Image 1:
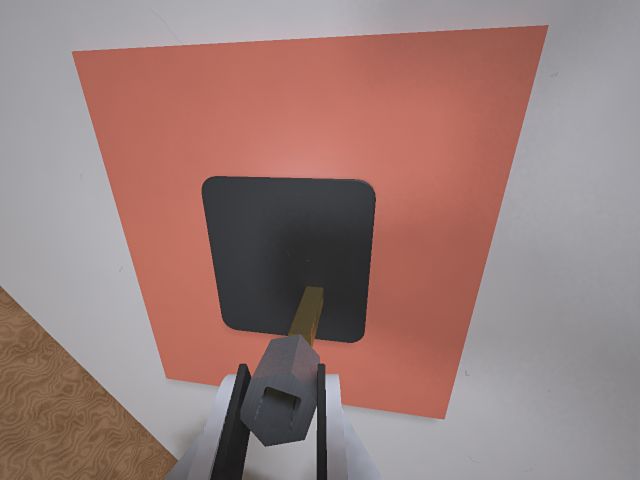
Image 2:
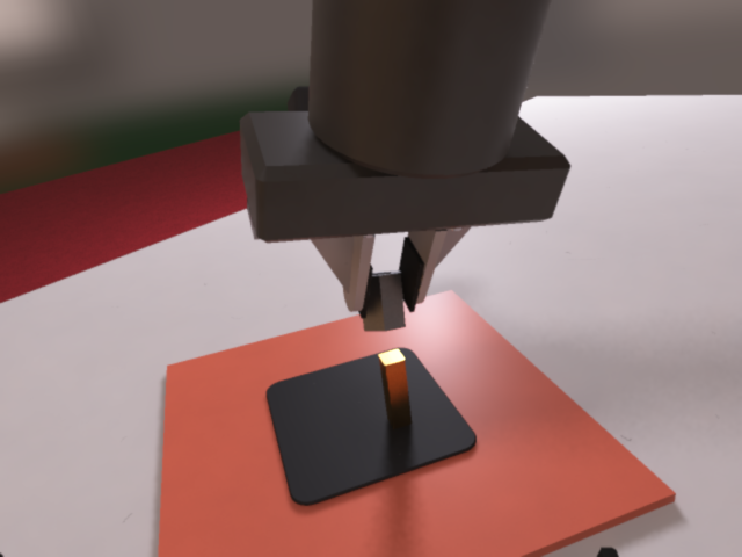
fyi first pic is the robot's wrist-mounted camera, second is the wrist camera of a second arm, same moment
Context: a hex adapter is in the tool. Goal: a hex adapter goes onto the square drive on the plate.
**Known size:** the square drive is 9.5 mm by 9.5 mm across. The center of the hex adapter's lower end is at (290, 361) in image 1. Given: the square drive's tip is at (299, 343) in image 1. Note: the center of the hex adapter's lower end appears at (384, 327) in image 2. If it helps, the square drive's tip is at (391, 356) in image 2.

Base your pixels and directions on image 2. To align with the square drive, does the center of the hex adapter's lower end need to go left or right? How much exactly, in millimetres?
1.2 mm right
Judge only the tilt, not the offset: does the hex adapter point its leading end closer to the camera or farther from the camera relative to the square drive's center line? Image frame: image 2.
Closer
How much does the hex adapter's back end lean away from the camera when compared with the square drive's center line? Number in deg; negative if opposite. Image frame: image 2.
20.0
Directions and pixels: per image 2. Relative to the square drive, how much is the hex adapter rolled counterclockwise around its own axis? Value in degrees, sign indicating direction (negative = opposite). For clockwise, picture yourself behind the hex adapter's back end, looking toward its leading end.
-17.0
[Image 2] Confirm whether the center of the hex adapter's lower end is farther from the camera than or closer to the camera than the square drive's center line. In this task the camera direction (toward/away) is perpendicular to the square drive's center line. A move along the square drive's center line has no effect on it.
Farther
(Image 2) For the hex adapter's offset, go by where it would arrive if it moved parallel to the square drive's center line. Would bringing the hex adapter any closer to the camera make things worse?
No
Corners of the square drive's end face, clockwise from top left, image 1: (287, 333), (311, 335), (311, 354), (288, 351)
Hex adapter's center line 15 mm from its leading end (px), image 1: (283, 388)
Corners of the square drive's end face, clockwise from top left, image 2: (378, 354), (397, 348), (405, 359), (384, 365)
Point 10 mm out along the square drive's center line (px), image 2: (388, 337)
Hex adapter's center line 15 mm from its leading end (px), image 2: (381, 293)
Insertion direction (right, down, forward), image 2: [0.12, 0.90, 0.43]
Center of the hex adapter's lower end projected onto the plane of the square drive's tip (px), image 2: (388, 352)
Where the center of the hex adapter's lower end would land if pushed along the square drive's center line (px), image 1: (299, 335)
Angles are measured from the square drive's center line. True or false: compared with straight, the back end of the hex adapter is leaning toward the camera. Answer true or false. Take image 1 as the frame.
true
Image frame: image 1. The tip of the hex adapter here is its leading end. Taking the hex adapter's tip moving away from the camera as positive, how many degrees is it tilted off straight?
20.0°
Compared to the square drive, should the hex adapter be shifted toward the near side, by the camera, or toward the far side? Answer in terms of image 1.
Toward the far side, 4.2 mm.
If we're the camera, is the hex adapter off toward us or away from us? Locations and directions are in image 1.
toward us
